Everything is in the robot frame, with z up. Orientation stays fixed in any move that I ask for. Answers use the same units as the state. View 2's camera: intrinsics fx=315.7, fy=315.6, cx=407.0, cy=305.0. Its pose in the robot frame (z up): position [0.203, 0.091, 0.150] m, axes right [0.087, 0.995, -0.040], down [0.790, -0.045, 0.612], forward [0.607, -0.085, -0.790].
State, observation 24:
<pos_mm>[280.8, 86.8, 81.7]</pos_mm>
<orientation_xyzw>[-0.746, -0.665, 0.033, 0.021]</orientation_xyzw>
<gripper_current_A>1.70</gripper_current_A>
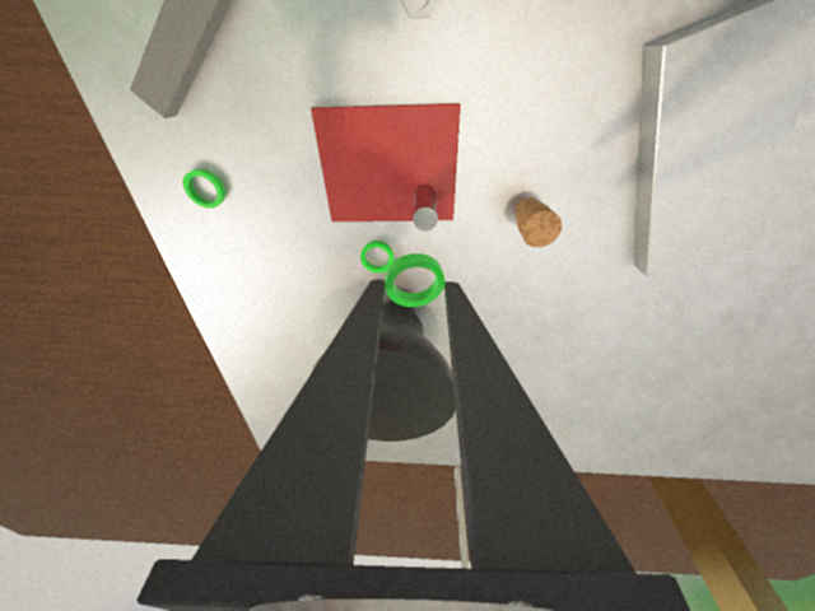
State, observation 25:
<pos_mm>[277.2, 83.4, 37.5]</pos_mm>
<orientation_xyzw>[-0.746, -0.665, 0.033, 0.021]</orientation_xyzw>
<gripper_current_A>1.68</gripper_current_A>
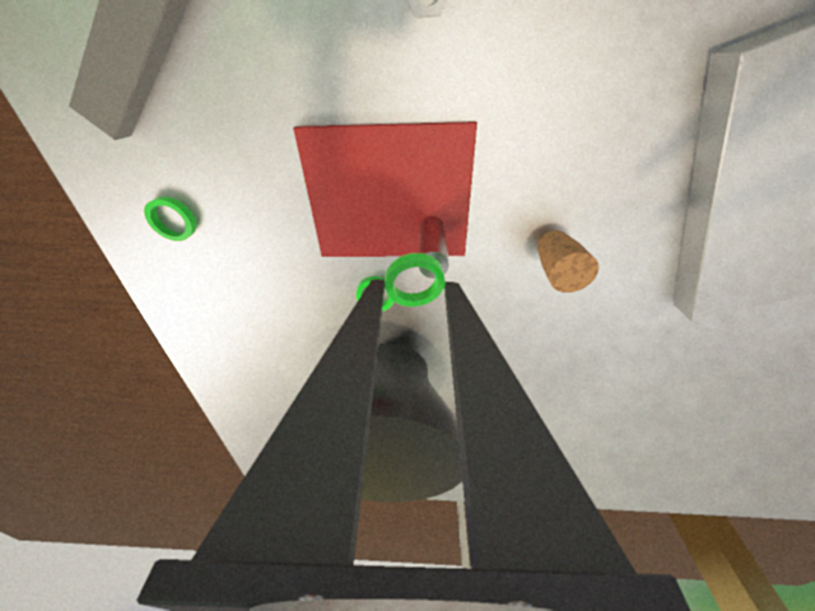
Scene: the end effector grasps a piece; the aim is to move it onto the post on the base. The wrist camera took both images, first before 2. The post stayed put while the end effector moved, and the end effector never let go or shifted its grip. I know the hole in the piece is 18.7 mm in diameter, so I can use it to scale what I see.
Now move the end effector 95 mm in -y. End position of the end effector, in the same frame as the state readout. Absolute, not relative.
[277.2, -11.6, 37.5]
